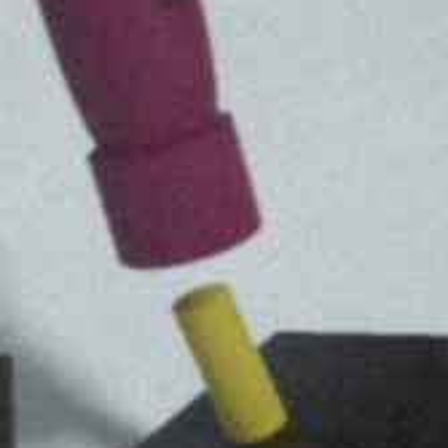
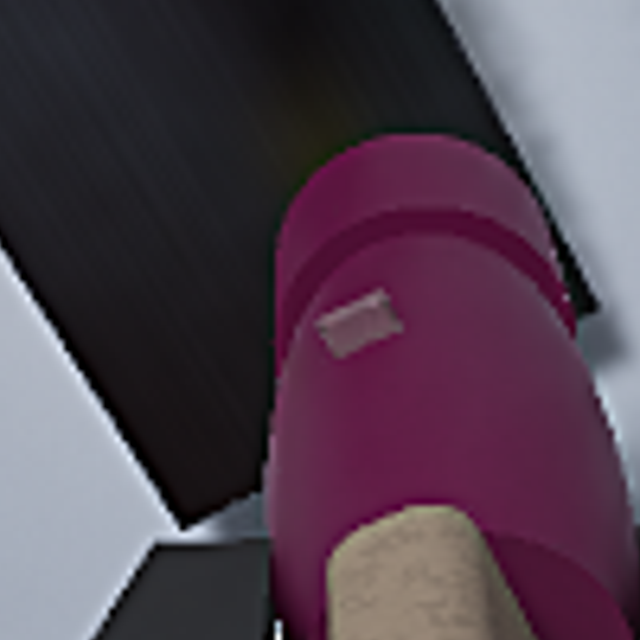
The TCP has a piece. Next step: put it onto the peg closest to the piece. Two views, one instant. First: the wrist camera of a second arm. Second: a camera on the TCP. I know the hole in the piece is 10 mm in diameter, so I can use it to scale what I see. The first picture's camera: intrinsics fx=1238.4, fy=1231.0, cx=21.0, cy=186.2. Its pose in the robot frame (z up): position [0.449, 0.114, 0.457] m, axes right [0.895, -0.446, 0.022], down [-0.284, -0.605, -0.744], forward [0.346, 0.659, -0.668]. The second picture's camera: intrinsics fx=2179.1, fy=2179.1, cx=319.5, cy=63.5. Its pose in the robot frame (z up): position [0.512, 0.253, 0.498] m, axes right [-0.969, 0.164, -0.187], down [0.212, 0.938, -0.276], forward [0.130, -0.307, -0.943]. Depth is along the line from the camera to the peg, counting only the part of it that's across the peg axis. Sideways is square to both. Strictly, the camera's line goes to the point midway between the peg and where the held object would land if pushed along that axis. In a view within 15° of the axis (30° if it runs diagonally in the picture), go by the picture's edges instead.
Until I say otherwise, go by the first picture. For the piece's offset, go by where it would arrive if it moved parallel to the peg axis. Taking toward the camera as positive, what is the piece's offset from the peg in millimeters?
10.8 mm
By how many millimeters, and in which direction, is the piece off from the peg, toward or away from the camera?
10.8 mm toward the camera
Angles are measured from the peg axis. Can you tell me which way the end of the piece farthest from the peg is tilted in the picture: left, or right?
Right
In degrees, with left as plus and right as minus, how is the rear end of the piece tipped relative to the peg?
-7°
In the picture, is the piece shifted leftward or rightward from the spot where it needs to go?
It's shifted rightward.
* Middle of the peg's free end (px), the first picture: (199, 297)
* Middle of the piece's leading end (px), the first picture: (190, 241)
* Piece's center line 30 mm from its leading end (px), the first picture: (131, 44)
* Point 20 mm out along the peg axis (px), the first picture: (148, 182)
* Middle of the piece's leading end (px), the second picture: (413, 262)
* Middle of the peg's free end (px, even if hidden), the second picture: (389, 326)
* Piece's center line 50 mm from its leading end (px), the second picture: (458, 597)
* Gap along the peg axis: 12.0 mm
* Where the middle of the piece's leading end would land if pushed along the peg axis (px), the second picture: (389, 205)
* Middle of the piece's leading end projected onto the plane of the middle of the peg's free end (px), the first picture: (222, 313)
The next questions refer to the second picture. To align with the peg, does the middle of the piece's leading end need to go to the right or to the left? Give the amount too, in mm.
Left, 3.8 mm
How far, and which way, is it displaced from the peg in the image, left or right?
3.8 mm right
